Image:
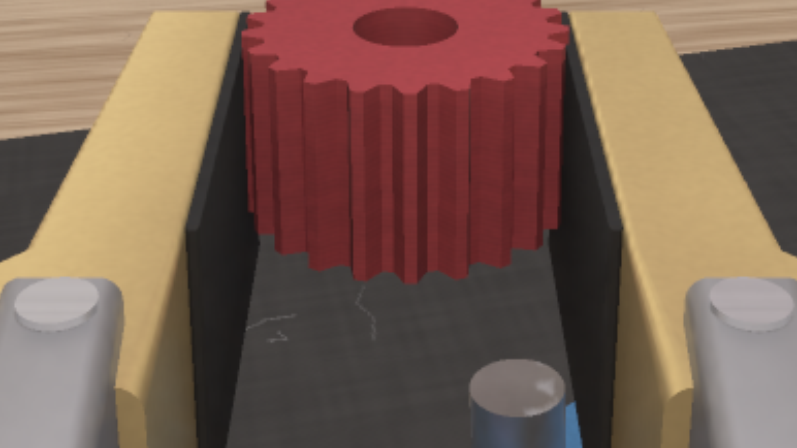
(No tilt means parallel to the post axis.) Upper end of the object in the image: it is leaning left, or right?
right
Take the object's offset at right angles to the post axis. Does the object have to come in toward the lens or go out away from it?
in
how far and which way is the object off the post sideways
8.9 mm left
